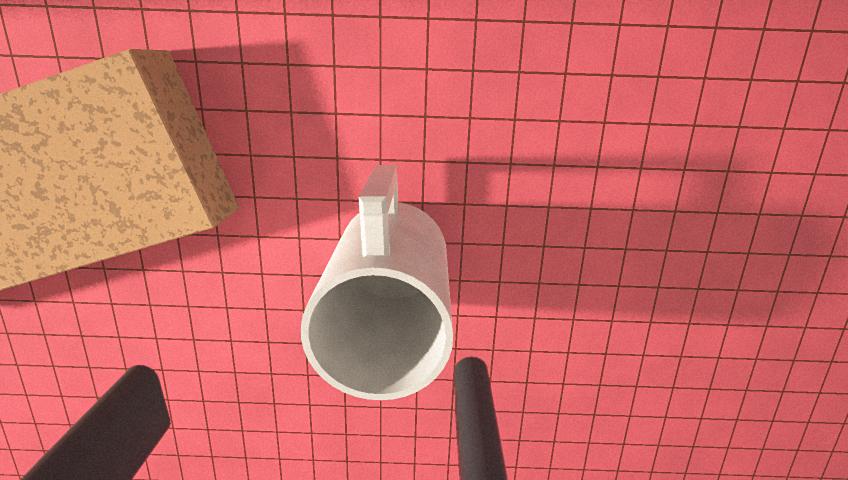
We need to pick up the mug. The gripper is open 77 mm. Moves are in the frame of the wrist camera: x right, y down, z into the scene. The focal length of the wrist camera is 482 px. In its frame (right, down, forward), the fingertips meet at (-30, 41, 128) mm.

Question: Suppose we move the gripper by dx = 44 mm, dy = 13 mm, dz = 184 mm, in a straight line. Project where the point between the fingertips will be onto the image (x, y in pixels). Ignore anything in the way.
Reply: (444, 322)

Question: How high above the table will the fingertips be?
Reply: 17 mm

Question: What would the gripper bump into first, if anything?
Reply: The mug

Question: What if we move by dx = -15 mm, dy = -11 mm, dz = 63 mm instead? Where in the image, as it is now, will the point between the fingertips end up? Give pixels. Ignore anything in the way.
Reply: (308, 316)

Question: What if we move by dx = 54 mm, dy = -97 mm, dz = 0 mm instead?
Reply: (514, 28)
